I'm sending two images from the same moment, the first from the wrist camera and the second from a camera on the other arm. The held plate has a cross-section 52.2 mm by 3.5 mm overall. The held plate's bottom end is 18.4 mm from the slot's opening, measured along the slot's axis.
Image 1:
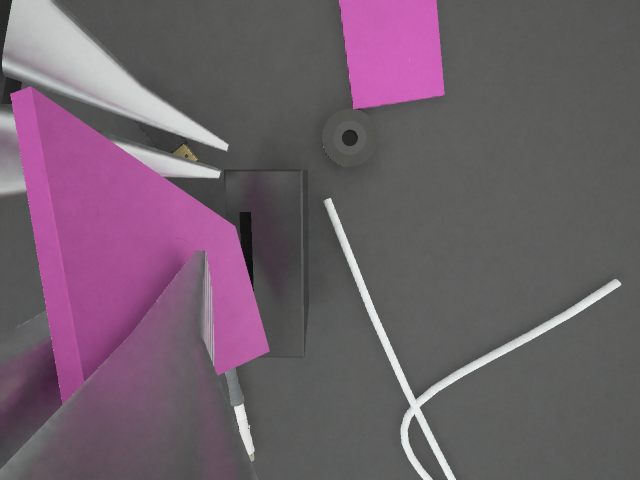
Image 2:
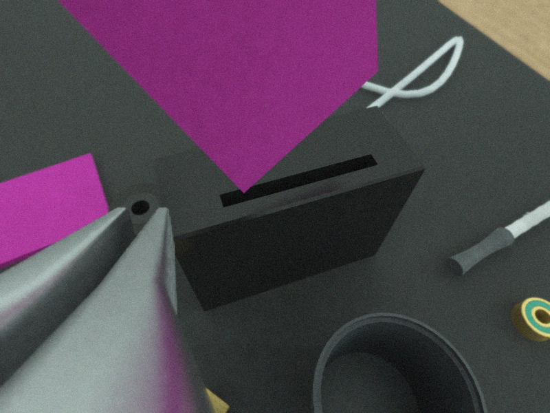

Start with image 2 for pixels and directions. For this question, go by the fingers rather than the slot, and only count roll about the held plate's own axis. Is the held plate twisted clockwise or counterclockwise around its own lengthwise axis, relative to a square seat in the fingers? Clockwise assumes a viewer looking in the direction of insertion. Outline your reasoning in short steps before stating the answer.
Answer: Across its tip, its midline runs from (240, 189) to (373, 68)
Square in the fingers, that would run from (228, 170) to (391, 85)
So it's rolled about 18° counterclockwise
Answer: counterclockwise
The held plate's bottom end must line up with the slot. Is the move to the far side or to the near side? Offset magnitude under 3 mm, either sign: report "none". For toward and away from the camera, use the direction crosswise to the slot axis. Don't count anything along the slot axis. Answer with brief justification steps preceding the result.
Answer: Image 2: tip at (307, 128), slot at (301, 179)
Image 1: tip at (248, 288), slot at (247, 271)
Let g be the gap along the axis, d the offset away from image 2's camera, and s the offset to the right in image 2
s ≈ -0.1 mm
In image 2 it looks 14.6 mm out along the axis: 0.62 g + 0.78 d = 14.6
In image 1 it looks 4.0 mm across the axis (right is positive): 0.99 d + 0.17 s = 4.0
Solving: g = 18.4 mm, d = 4.1 mm
Answer: near side
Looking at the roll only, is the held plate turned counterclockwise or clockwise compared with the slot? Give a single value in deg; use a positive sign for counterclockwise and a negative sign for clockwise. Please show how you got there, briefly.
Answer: Across its tip, its midline runs from (240, 189) to (373, 68)
Matched to the slot, that would run from (228, 169) to (391, 86)
So it's rolled about 19° counterclockwise
Answer: +19
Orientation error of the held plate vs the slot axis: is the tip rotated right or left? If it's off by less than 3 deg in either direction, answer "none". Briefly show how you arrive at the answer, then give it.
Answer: Tip at (307, 128)
30 mm back along its center line: (278, 51)
If it were straight, that would be at (320, 26)
The difference has a component of 37.5 px left
At about 4.65 px/mm, that's 37.5 / 4.65 = 8.1 mm
Its back end leans asin(8.1 / 30) = 16° that way, so its tip points right
Answer: right
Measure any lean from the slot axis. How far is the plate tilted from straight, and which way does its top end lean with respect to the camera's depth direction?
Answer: 15 degrees, top end toward the camera
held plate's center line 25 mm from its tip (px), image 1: (226, 283)
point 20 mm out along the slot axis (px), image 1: (237, 284)
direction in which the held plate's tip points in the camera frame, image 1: [0.10, 0.17, 0.98]
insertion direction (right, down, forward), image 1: [0.00, -0.19, 0.98]
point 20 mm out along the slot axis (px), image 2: (307, 134)
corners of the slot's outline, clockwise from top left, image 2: (219, 194), (371, 154), (378, 164), (223, 207)
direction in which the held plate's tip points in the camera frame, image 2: [0.29, 0.35, 0.89]
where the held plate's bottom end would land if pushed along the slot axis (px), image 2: (302, 169)
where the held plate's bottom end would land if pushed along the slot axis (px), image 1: (255, 275)
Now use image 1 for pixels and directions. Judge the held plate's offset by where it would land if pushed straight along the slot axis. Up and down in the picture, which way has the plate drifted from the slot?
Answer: Down
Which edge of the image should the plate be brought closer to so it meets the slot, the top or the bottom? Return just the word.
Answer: top
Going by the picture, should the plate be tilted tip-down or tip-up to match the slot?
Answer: tip-up
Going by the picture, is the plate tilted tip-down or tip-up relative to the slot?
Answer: tip-down
